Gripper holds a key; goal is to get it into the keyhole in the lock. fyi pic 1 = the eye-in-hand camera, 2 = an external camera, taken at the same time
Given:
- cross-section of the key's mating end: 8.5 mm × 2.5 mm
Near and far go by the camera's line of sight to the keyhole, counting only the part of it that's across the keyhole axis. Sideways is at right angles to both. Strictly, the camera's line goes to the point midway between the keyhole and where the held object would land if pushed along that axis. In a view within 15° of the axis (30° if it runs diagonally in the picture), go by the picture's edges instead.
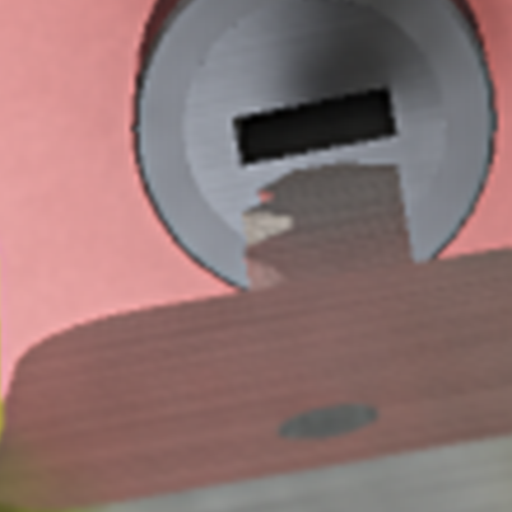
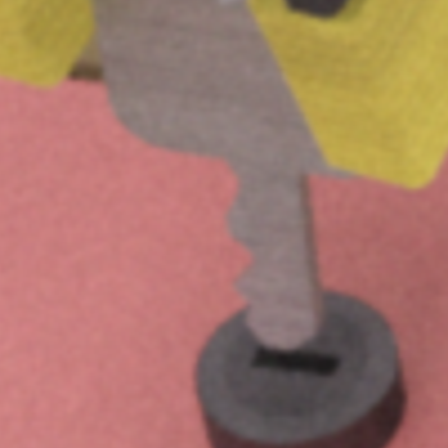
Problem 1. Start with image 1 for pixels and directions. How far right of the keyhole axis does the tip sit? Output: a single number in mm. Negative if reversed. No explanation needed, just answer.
0.1
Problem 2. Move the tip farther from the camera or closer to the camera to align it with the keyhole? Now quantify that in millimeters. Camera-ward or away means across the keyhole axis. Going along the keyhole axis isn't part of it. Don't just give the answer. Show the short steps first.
Image 1: tip at (321, 189), keyhole at (314, 126)
Image 2: tip at (282, 339), keyhole at (296, 361)
Let g be the gap along the axis, d the offset away from image 1's camera, and s the offset to the right in image 1
s ≈ 0.1 mm
In image 1 it looks 3.2 mm out along the axis: 0.31 g + 0.95 d = 3.2
In image 2 it looks 2.5 mm out along the axis: 0.64 g - 0.63 d - 0.43 s = 2.5
Solving: g = 5.5 mm, d = 1.6 mm
=> closer, 1.6 mm
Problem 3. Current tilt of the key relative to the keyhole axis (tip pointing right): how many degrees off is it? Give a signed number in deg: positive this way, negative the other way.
0
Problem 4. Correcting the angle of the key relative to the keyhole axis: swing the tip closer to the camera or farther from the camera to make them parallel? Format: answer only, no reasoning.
closer
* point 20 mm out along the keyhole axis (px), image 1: (324, 257)
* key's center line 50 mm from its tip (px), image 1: (336, 493)
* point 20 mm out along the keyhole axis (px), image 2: (268, 234)
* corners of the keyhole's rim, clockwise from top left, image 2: (258, 345), (342, 356), (333, 377), (249, 366)
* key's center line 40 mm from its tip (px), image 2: (243, 36)
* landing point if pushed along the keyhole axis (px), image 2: (290, 373)
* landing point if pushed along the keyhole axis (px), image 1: (318, 155)
